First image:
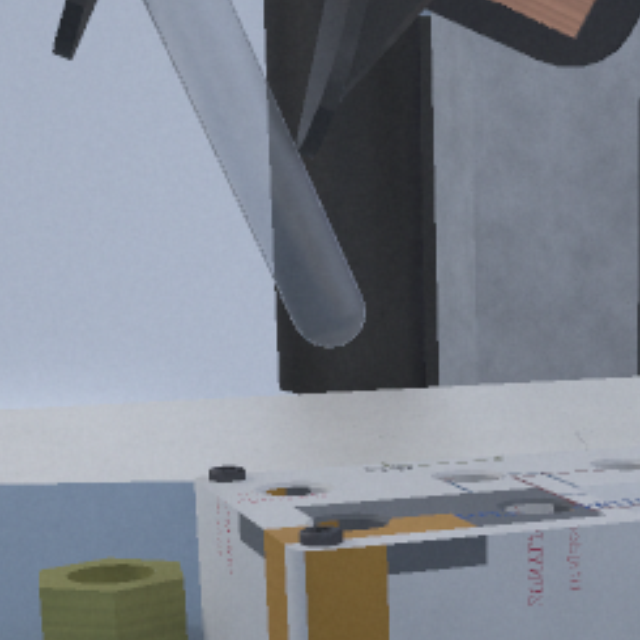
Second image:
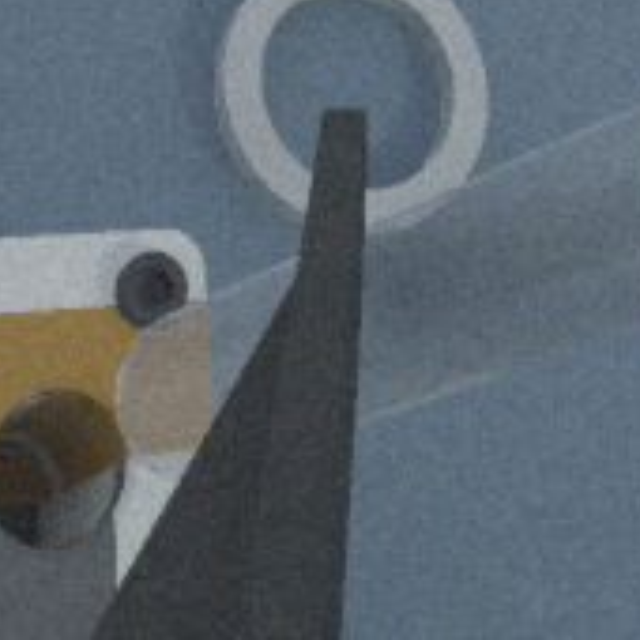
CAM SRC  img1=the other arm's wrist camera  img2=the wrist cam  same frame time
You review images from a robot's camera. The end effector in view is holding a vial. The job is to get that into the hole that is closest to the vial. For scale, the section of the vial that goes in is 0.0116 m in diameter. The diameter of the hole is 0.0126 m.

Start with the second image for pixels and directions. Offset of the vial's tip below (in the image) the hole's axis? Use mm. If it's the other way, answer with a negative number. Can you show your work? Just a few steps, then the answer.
Tip at (146, 413), hole at (58, 466)
Gap along the axis ≈ 29.2 mm
Pushed straight in, it lands at (59, 467)
Its miss has a component of 0.8 px down in the image
Scale that way ≈ 12.98 px/mm
Offset = 0.8 / 12.98 = 0.1 mm
=> 0.1
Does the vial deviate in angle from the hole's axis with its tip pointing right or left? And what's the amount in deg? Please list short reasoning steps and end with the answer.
Tip at (146, 413)
30 mm back along its center line: (428, 298)
If it were straight, that would be at (270, 336)
The difference has a component of 170.9 px right
At about 14.57 px/mm, that's 170.9 / 14.57 = 11.7 mm
Its back end leans asin(11.7 / 30) = 23° that way, so its tip points left
=> 23° left
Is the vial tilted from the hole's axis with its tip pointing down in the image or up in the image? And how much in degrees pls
7° down
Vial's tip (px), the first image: (343, 342)
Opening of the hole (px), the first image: (350, 521)
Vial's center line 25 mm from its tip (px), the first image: (276, 195)
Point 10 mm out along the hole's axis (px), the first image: (348, 461)
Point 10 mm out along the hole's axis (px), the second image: (85, 449)
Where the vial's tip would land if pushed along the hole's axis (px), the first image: (349, 521)
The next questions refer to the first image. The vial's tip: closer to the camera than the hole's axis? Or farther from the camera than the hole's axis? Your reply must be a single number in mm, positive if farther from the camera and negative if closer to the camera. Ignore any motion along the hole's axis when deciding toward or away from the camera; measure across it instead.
0.0
